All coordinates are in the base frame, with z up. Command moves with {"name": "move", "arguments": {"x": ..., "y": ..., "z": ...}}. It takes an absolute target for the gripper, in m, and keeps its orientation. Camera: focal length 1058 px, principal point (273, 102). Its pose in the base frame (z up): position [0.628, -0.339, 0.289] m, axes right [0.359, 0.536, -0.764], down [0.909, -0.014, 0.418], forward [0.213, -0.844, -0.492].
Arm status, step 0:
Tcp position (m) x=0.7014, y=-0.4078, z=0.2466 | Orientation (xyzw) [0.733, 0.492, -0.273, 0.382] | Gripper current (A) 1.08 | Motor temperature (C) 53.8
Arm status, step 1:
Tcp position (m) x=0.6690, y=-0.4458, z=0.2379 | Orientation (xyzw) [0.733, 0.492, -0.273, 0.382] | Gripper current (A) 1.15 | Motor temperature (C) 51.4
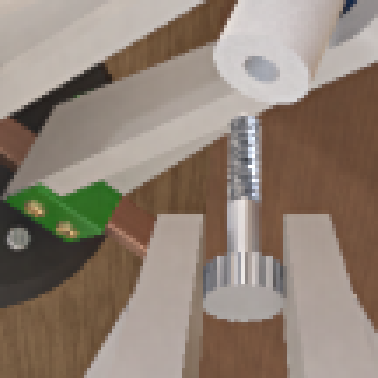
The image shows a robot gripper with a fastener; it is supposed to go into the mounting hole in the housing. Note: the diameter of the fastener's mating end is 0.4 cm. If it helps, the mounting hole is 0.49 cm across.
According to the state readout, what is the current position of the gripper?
x=0.6690, y=-0.4458, z=0.2379
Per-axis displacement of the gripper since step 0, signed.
x=-0.0324, y=-0.0380, z=-0.0087
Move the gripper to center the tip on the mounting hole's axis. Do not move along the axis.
{"name": "move", "arguments": {"x": 0.6670, "y": -0.4441, "z": 0.2383}}
